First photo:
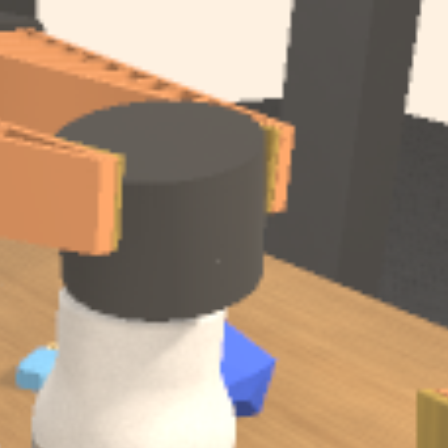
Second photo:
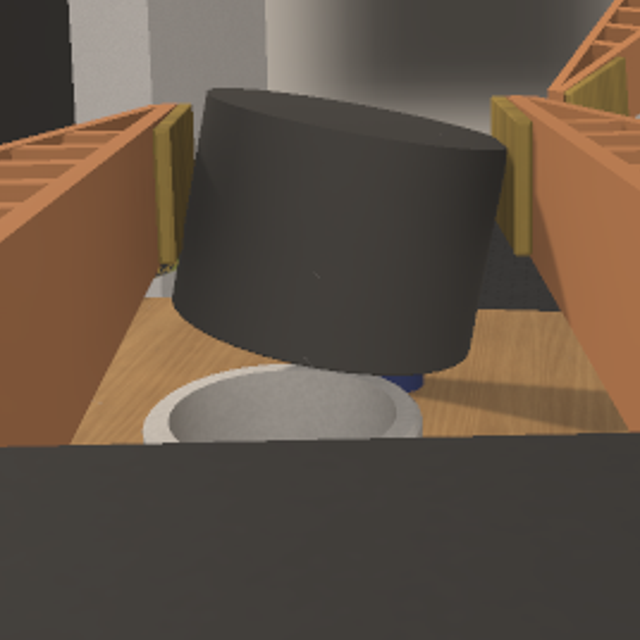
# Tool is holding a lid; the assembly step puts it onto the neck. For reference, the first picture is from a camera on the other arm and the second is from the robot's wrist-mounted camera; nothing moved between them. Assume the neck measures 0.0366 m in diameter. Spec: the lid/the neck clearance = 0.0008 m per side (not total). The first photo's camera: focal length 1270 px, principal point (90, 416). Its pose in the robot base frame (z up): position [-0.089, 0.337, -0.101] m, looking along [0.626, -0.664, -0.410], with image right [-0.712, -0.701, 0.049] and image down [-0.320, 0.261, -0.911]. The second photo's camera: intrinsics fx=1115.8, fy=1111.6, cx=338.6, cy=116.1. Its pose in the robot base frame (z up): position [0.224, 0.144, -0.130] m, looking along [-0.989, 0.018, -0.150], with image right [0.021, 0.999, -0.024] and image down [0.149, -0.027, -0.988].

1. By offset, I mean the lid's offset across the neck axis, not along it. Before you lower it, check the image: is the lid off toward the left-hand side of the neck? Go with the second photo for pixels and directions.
No
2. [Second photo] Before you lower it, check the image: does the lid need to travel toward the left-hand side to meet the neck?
Yes
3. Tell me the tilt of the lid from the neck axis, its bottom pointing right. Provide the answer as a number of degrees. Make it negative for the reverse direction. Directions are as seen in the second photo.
-11.7
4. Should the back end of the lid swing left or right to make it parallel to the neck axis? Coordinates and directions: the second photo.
left
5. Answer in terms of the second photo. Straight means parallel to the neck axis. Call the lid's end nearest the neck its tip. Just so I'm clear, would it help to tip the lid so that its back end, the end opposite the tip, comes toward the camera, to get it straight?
Yes
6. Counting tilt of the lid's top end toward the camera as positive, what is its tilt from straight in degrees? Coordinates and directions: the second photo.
-2.4°
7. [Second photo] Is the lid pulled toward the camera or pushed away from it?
pushed
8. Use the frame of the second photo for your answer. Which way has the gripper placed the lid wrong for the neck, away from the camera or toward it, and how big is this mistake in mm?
Away from the camera, 9.4 mm.
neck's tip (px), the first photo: (142, 296)
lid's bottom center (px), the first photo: (162, 271)
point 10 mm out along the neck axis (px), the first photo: (145, 252)
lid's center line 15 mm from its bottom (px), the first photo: (159, 205)
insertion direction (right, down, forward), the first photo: [-0.05, 0.91, 0.41]
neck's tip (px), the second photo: (282, 412)
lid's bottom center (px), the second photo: (320, 321)
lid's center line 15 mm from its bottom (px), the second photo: (339, 216)
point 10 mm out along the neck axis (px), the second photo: (280, 340)
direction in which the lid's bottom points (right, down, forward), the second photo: [-0.18, 0.98, 0.10]
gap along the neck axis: 9.1 mm
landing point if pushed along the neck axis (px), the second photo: (322, 383)
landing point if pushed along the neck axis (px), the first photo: (159, 313)
